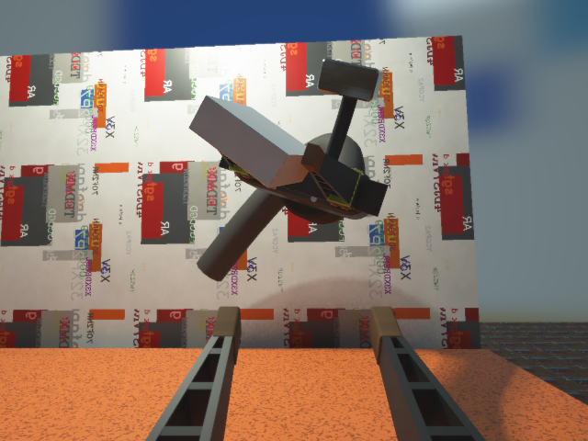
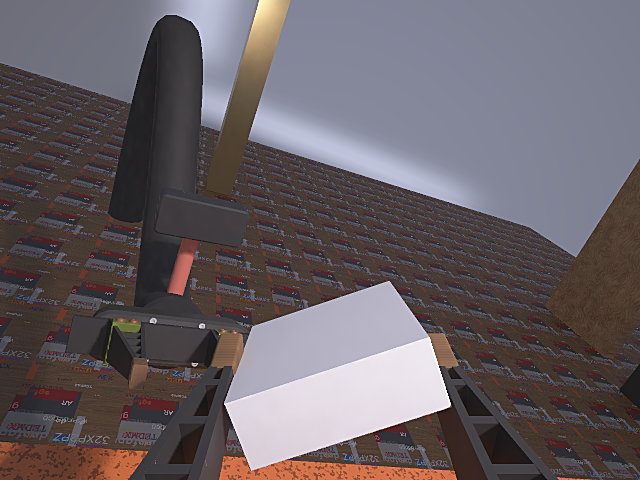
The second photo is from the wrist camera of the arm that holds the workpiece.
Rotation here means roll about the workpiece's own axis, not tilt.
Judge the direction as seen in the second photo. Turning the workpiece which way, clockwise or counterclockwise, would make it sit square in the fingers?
clockwise
